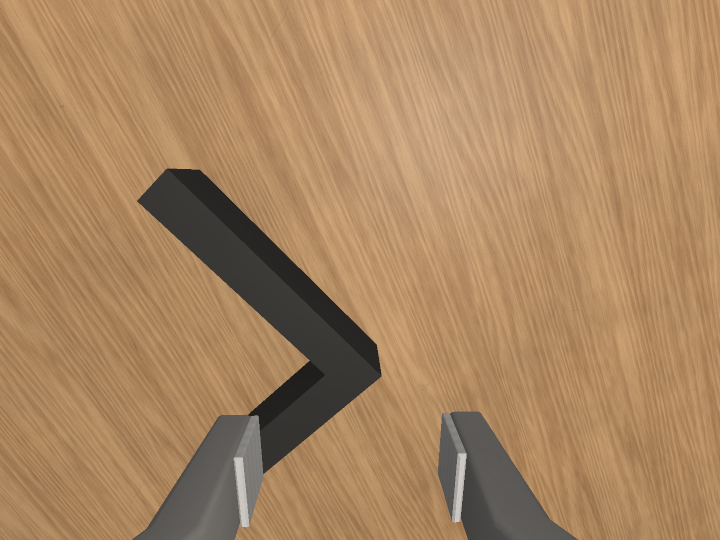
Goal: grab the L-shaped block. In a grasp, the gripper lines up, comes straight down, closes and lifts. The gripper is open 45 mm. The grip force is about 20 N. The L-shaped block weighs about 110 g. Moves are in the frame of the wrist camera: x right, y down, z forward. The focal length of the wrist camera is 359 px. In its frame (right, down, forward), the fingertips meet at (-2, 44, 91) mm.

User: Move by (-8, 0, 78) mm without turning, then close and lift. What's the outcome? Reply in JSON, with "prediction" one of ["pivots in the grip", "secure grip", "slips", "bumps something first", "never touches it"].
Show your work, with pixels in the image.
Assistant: Open fingertips: (290, 365) and (386, 364)
Their height above the table: 19 mm
Way in: clear.
The fingers overlap it by 12 mm from their tips.
Width at the pads: 35 mm
Once gripped, the pads press on it about 20° from head-on.
Weight: about 110 g
Center of mass: (267, 363), 36 mm horizontally from the middle of where it's gripped
The pads can hold that.
Answer: {"prediction": "secure grip"}
